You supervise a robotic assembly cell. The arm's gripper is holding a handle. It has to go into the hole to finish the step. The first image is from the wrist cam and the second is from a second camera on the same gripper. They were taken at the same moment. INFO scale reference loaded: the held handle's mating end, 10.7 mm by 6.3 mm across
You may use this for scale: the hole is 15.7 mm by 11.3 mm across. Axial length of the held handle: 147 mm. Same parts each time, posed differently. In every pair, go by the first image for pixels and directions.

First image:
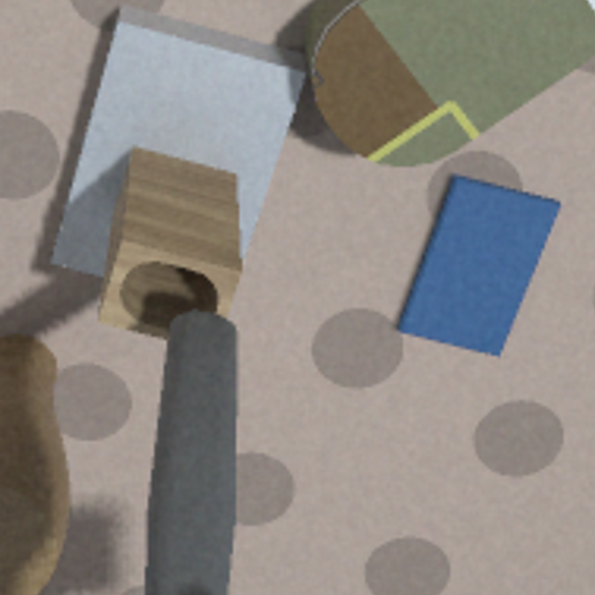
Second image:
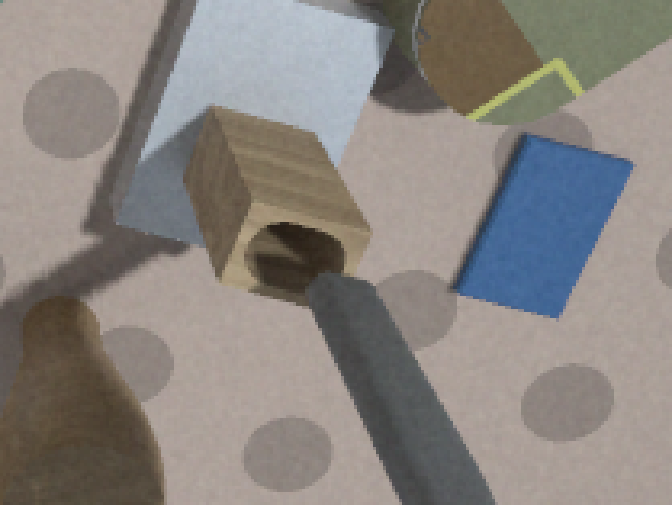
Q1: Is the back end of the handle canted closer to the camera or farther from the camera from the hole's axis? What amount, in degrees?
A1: 4° closer

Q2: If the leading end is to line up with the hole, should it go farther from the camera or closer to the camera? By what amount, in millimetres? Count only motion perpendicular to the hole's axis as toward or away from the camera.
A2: 2.2 mm closer

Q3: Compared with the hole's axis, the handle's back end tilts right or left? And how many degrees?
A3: 2° left

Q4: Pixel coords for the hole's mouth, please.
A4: (169, 297)

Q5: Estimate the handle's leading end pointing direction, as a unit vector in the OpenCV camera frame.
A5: [0.05, -0.30, 0.95]

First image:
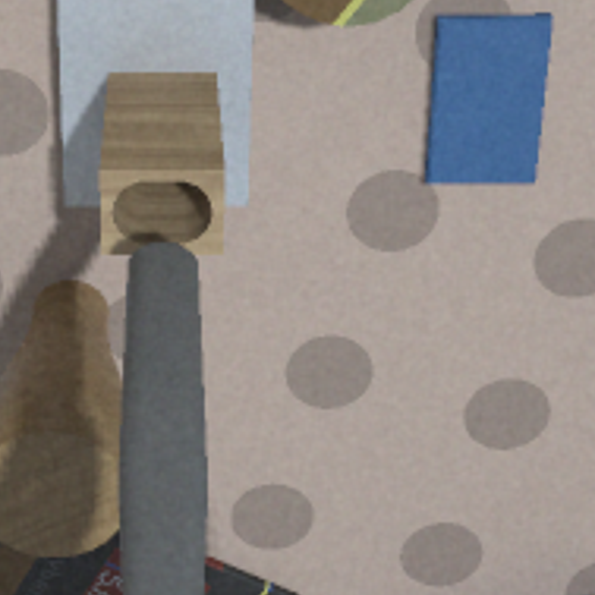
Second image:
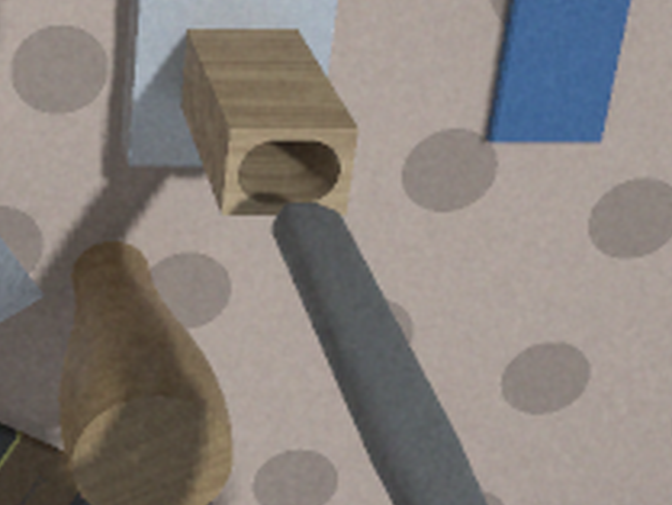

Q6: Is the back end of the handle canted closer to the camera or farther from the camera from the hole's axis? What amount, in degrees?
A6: 0°

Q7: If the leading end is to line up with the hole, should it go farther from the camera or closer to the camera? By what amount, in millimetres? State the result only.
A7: 2.3 mm closer

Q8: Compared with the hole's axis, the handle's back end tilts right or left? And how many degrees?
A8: 0°

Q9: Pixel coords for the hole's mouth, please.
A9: (162, 212)

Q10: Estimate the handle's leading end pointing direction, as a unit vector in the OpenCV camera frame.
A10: [0.00, -0.43, 0.90]

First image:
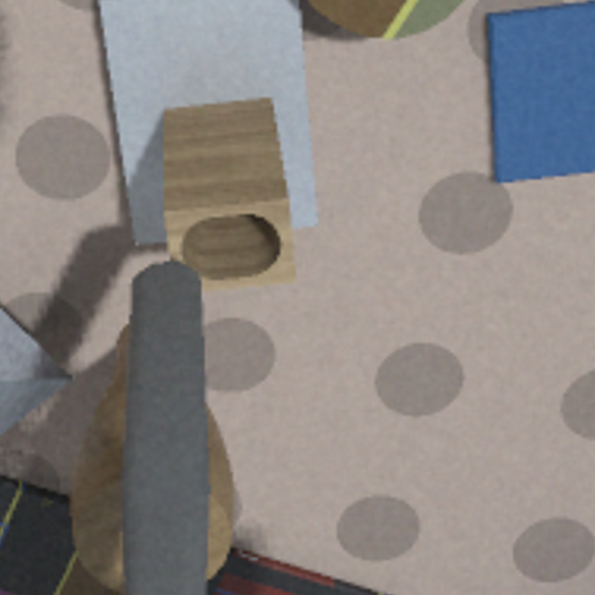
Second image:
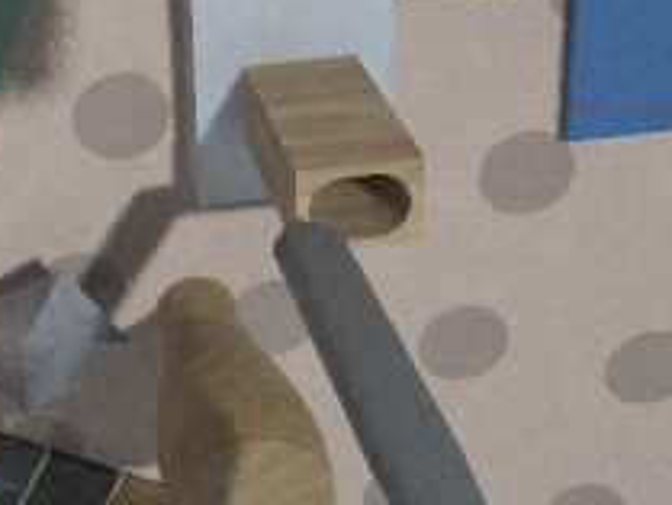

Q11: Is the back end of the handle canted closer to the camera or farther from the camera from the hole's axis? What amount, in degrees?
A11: 2° closer

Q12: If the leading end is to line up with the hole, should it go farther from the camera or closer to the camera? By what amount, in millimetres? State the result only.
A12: 0.6 mm closer

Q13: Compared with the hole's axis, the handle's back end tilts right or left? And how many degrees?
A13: 0°

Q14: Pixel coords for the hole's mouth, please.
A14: (231, 247)

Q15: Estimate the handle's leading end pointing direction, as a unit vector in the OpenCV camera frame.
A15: [0.00, -0.39, 0.92]
